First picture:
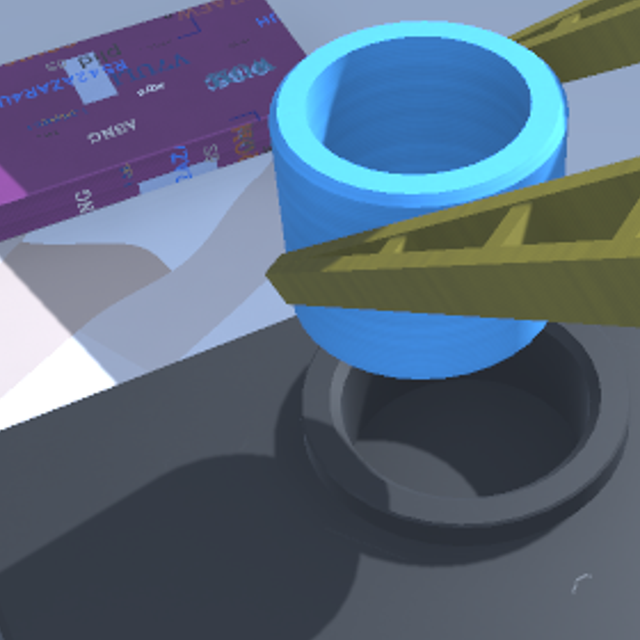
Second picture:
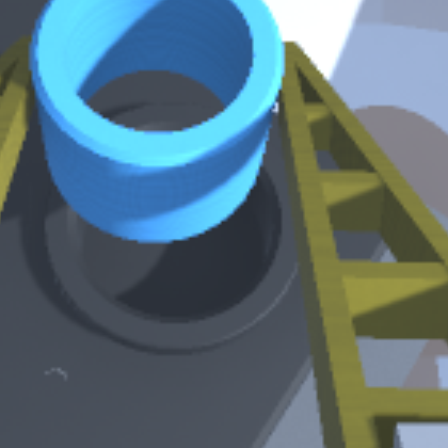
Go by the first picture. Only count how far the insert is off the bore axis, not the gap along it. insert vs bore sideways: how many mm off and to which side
5.3 mm, left

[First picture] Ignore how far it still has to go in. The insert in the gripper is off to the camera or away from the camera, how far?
To the camera, 1.6 mm.

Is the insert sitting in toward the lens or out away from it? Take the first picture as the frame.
in
